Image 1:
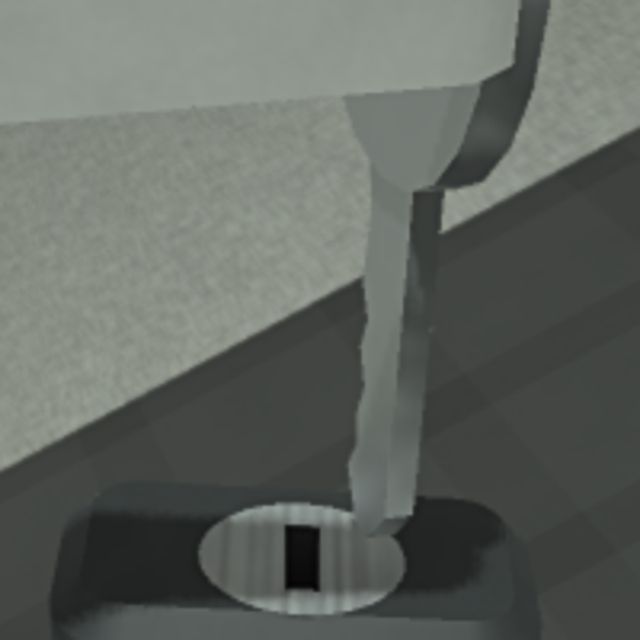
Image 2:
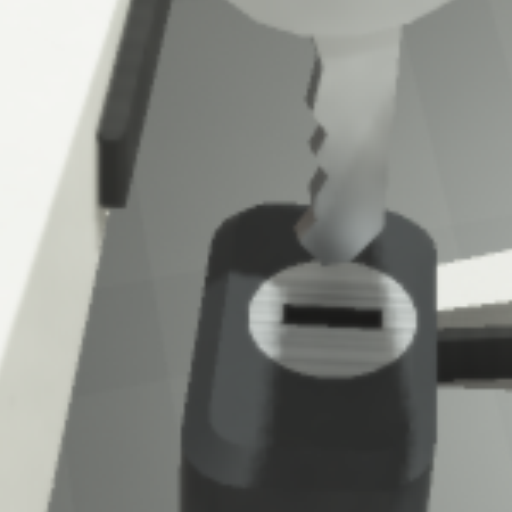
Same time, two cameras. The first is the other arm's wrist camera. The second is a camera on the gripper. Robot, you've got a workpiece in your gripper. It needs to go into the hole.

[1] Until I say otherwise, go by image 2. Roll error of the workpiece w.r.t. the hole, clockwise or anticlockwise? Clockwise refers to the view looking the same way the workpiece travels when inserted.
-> anticlockwise
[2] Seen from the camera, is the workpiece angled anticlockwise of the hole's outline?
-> Yes
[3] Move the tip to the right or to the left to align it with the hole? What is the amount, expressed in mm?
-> right, 0.3 mm
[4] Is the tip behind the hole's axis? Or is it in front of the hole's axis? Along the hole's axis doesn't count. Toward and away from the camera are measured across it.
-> behind
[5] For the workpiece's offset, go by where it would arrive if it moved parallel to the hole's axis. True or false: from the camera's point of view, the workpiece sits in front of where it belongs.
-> False
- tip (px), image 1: (374, 527)
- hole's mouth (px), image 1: (302, 557)
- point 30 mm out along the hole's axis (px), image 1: (327, 89)
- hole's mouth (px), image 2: (332, 317)
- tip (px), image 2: (333, 256)
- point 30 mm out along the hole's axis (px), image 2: (355, 11)
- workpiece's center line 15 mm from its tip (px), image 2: (343, 111)
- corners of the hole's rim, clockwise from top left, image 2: (284, 304), (382, 310), (382, 330), (281, 324)
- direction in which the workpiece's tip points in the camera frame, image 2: [-0.11, 0.85, 0.52]
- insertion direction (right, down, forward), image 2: [-0.11, 0.85, 0.52]
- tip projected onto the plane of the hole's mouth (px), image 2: (331, 278)
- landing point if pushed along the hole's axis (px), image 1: (372, 558)
